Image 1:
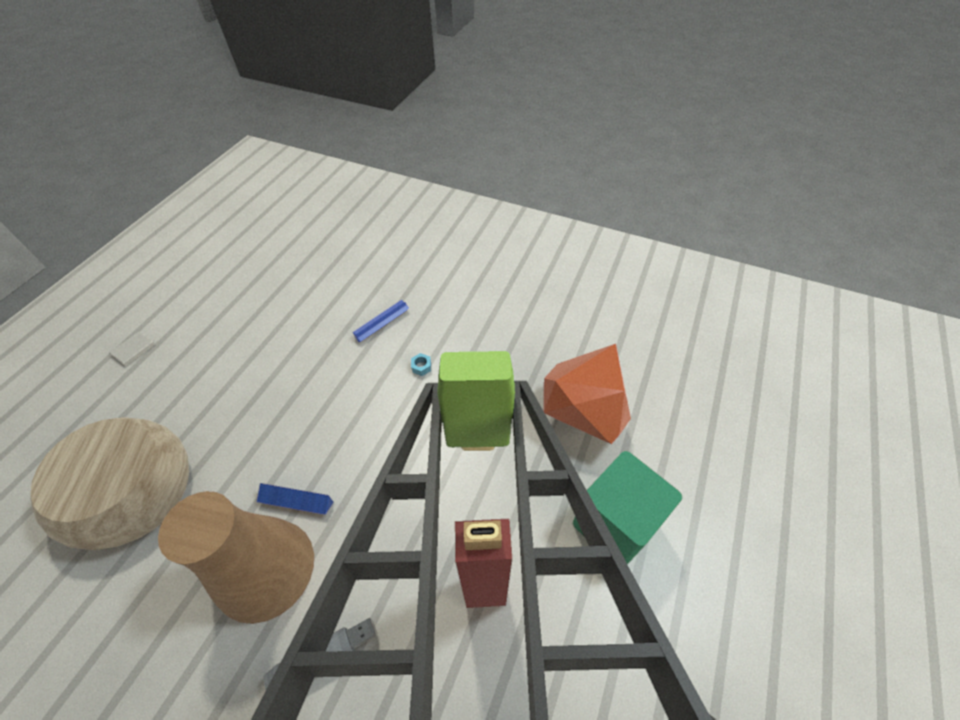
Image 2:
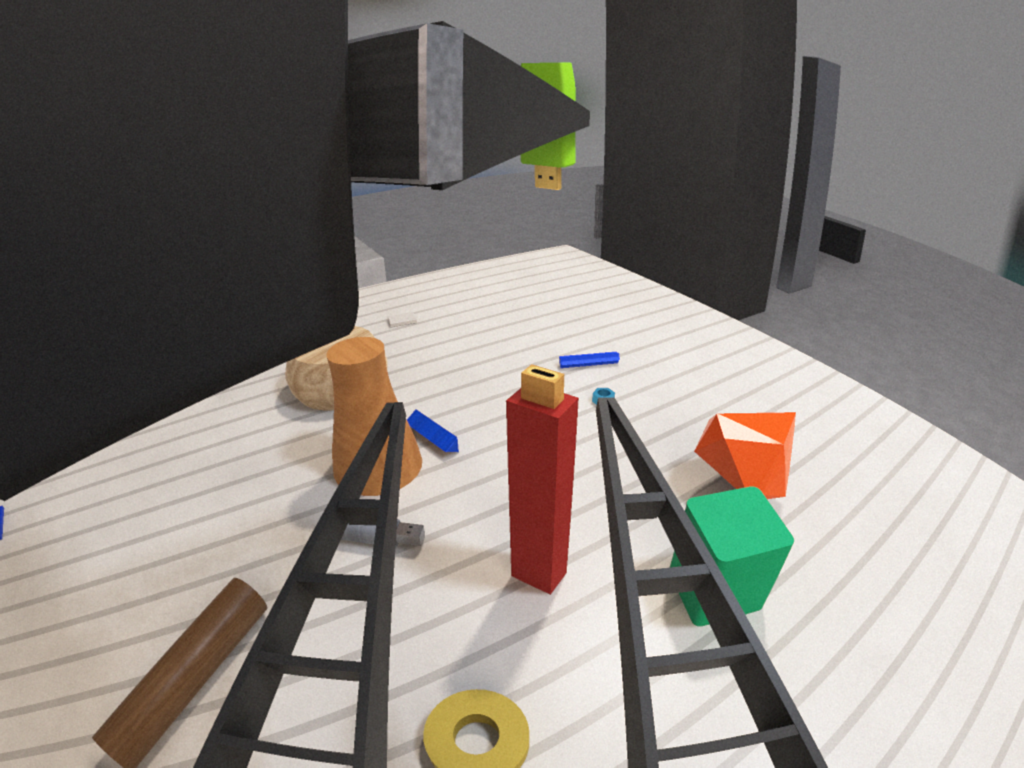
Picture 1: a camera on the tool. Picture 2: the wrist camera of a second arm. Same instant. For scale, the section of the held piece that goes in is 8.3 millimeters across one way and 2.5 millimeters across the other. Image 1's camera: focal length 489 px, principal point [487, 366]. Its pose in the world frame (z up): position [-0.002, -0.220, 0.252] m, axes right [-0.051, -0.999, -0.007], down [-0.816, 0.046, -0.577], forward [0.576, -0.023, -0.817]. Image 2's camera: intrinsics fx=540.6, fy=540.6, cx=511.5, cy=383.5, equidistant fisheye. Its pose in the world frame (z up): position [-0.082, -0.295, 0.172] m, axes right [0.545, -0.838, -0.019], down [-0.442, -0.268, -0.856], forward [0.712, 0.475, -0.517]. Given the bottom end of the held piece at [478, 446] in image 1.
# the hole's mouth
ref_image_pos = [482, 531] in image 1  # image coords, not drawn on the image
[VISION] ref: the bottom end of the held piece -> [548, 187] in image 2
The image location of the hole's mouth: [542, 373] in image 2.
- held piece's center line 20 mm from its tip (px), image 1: [476, 406]
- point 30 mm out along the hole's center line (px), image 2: [543, 285]
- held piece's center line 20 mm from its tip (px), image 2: [547, 118]
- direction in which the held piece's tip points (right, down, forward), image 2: [0.03, 0.84, 0.55]
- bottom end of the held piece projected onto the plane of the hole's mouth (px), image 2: [546, 369]
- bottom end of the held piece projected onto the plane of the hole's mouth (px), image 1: [482, 523]
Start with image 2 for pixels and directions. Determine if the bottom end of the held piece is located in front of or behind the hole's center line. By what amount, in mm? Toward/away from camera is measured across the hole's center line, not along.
2.3 mm behind
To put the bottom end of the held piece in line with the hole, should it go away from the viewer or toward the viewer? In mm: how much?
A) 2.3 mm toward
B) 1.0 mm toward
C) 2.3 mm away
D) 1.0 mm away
A
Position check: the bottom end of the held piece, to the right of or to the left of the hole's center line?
right
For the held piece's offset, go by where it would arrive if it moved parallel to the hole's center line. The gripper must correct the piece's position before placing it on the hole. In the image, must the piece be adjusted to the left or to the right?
To the left
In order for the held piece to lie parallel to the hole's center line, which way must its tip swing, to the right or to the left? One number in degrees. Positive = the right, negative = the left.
-0.6
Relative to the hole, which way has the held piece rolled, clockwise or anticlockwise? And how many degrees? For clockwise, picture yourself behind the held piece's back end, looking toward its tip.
1.7 deg clockwise
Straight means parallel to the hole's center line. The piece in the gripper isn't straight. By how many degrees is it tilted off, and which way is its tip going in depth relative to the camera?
2.0°, tip away from the camera
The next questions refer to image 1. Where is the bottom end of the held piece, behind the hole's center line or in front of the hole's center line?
behind
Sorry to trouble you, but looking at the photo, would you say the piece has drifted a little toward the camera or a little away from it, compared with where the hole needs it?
away
